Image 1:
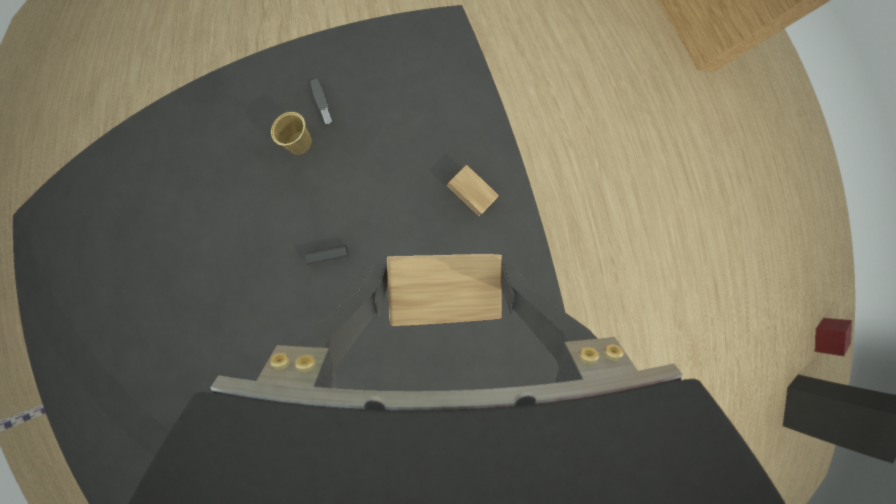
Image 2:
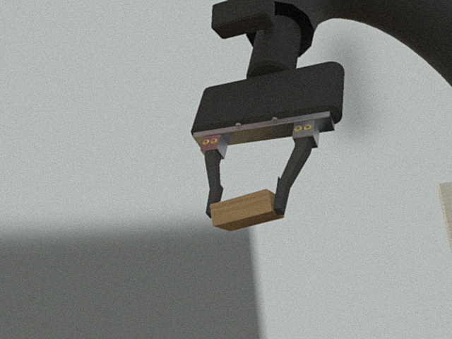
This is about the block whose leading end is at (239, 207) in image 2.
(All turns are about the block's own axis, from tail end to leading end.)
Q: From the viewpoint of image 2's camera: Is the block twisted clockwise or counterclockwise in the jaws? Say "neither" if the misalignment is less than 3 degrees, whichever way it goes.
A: counterclockwise
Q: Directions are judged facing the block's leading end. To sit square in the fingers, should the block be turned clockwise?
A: yes
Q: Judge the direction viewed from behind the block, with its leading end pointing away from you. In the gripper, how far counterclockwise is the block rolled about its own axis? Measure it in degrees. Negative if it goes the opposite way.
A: -11
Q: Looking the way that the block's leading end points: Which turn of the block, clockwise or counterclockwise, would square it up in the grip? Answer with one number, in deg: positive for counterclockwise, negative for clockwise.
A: 11
